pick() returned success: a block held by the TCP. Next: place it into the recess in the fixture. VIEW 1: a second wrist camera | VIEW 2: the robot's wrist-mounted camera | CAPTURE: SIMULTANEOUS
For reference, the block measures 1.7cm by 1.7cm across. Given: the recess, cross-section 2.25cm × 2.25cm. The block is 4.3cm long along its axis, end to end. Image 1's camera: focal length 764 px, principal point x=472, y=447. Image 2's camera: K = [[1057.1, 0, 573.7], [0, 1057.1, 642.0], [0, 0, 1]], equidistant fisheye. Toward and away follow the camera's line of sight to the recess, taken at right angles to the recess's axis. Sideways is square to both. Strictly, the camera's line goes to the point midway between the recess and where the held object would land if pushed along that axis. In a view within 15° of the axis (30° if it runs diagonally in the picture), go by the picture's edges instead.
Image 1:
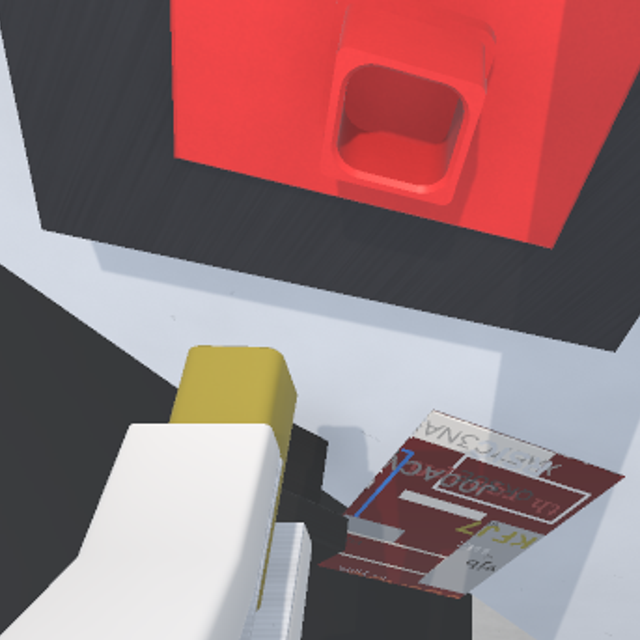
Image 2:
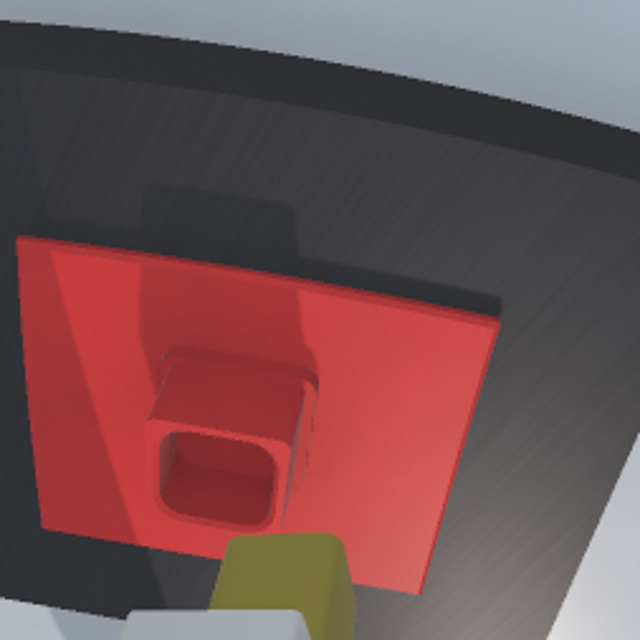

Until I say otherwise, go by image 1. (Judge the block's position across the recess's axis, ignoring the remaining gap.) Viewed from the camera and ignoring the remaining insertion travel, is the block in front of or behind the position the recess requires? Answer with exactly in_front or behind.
behind
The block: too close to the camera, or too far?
Too far
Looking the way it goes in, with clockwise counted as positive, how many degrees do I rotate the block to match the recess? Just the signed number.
+16
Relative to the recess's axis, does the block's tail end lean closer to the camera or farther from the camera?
Farther
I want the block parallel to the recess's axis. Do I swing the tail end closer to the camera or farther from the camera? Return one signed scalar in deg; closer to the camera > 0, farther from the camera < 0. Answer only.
6
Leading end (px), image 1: x=245, y=372
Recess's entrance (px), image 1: x=399, y=133
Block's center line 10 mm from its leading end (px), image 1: x=235, y=418
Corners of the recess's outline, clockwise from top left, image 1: x=350, y=62, x=471, y=96, x=440, y=194, x=332, y=167
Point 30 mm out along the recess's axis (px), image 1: x=388, y=235
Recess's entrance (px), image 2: x=214, y=483
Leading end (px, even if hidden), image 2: x=293, y=576
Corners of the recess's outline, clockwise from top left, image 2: x=157, y=430, x=276, y=450, x=267, y=533, x=158, y=514
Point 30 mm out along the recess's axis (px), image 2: x=177, y=605
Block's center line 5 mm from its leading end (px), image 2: x=287, y=600
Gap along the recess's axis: 0.0426 m
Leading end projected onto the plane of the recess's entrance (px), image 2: x=336, y=388
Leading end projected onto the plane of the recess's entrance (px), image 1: x=280, y=222
